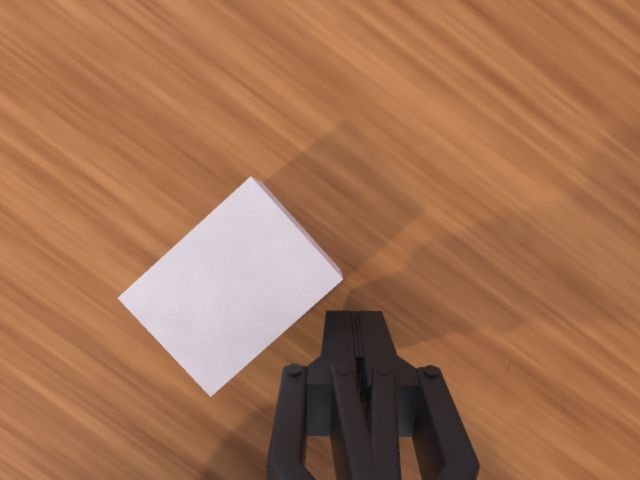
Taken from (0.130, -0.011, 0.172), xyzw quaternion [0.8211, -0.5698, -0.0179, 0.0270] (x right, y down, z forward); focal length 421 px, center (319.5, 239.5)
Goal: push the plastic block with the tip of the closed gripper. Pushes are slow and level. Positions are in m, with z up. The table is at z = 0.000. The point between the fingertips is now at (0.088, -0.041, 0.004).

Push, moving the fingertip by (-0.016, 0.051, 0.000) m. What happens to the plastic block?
It slides, and turns clockwise by about 35° (seen from above).

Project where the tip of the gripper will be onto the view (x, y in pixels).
(221, 327)

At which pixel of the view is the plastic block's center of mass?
(238, 281)
